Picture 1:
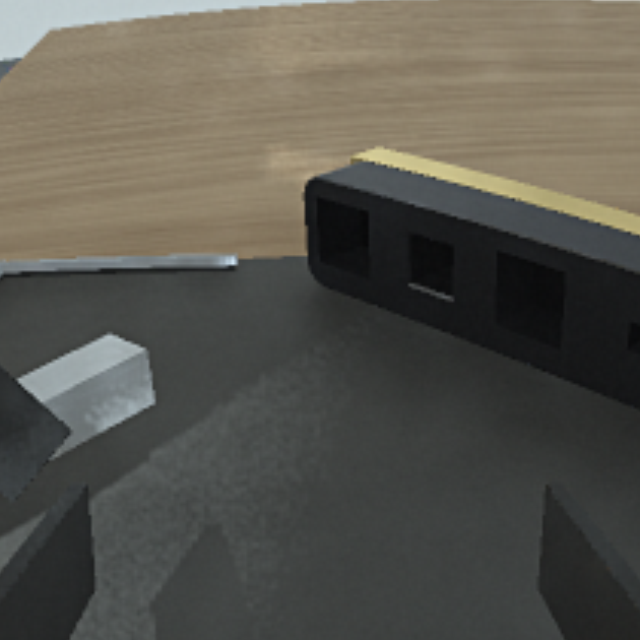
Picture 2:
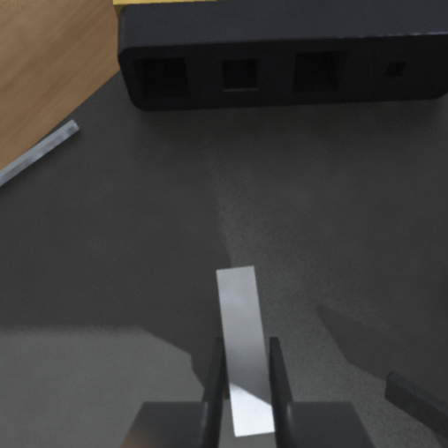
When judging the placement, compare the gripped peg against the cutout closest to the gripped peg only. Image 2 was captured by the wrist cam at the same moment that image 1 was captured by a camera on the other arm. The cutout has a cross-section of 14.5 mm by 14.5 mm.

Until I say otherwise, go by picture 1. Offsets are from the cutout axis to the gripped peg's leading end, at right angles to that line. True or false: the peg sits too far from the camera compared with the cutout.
True
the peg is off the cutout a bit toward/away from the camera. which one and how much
away, 3 mm
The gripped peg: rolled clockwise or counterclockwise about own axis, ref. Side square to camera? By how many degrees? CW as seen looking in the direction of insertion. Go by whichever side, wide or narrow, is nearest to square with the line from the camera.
32° clockwise
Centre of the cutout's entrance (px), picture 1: [429, 265]
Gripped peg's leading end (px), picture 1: [132, 368]
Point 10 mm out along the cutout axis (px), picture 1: [404, 276]
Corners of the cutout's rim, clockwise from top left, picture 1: [408, 233], [451, 246], [450, 298], [409, 283]
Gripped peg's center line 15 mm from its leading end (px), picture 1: [76, 396]
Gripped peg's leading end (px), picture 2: [235, 275]
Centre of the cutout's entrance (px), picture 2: [240, 76]
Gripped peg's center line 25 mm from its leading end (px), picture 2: [244, 343]
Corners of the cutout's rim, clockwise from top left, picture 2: [222, 61], [258, 60], [258, 89], [223, 90]
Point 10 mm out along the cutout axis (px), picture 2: [242, 96]
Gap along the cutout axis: 89 mm
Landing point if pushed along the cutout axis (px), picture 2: [225, 69]
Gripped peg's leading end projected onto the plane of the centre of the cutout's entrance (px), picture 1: [411, 246]
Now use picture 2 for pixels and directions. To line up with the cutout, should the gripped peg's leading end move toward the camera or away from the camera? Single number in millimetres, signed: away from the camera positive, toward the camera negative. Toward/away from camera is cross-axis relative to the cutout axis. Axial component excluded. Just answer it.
4
